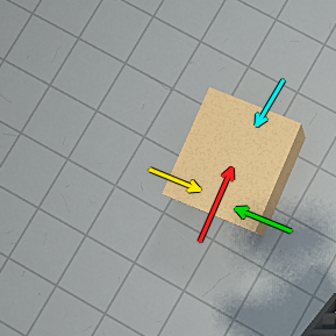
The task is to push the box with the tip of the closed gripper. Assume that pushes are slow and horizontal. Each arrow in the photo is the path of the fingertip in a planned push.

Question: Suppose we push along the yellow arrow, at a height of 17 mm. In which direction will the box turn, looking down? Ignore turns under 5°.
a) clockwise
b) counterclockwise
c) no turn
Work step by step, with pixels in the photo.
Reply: The push goes from (150, 169) to (199, 189).
In the photo, it goes mostly right.
The center of mass is at (237, 164).
The push's line passes below the center of mass.
Pushing right, below the center of mass, turns it counterclockwise.
Answer: b
